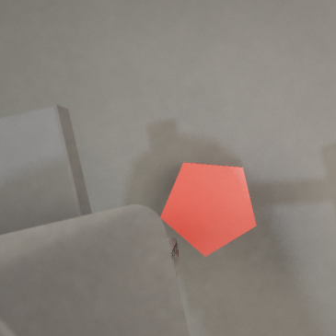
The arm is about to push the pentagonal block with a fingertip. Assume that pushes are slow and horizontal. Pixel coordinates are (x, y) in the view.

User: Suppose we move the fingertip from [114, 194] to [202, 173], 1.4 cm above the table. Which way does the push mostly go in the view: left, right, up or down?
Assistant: right

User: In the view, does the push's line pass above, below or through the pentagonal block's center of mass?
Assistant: Above it

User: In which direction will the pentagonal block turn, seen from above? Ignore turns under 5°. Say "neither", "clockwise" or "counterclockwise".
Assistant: clockwise
